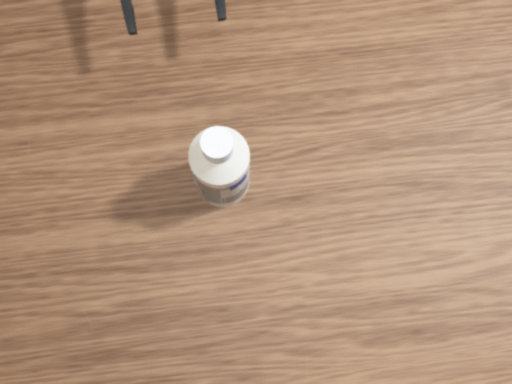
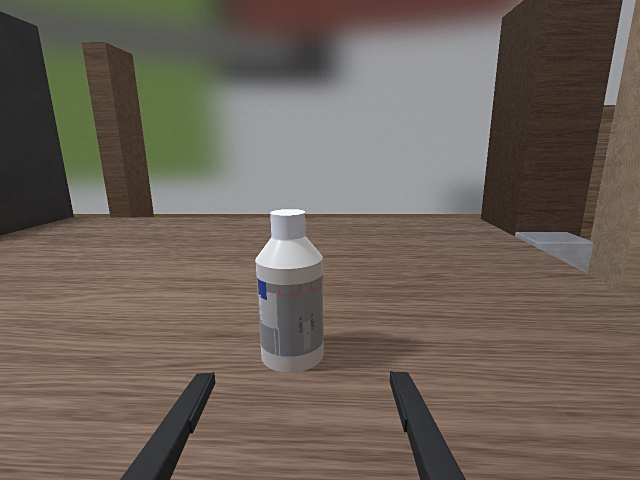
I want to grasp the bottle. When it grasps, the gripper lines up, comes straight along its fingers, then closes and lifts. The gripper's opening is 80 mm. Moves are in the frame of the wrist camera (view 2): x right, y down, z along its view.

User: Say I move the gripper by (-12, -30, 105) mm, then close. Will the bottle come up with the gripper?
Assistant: No

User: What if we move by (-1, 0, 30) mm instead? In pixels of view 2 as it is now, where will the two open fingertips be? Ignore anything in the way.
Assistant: (229, 356) and (377, 355)

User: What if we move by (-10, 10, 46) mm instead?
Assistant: (221, 364) and (357, 363)
